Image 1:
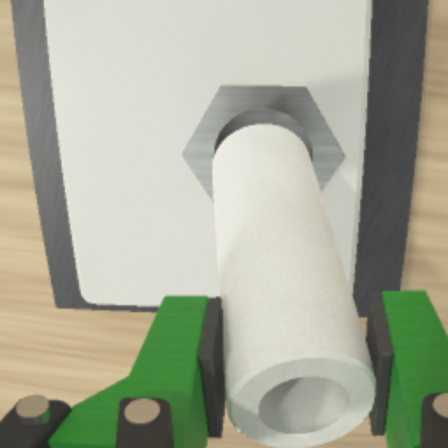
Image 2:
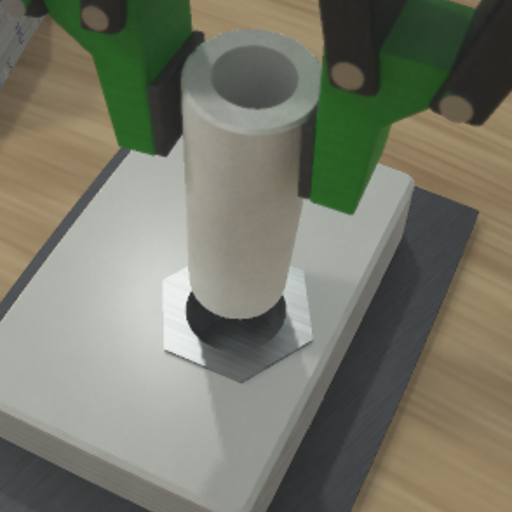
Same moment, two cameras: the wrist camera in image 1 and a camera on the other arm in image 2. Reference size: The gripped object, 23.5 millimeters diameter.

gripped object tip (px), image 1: (261, 168)
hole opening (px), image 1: (263, 156)
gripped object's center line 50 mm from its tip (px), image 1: (287, 312)
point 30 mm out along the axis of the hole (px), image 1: (259, 208)
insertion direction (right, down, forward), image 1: [0.06, -0.46, 0.89]
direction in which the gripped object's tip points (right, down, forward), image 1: [-0.06, -0.57, 0.82]
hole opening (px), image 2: (235, 308)
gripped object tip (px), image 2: (237, 274)
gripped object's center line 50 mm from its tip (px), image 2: (248, 151)
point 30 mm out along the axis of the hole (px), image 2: (233, 231)
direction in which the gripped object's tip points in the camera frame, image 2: [-0.03, 0.27, 0.96]
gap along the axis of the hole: 12.1 mm
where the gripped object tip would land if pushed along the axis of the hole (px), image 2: (238, 303)
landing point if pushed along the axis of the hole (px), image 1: (262, 149)

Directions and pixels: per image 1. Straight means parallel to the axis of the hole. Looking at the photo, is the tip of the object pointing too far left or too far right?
It's pointing too far left.

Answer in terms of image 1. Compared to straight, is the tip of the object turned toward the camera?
Yes

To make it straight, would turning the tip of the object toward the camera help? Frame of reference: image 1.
No

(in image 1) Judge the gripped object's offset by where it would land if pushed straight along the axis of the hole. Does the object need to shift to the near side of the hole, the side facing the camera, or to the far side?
far

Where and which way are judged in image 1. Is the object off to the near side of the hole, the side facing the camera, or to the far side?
near

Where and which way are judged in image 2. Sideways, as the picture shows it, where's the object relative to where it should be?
Too far right

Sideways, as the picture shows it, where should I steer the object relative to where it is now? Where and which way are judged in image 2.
Further left
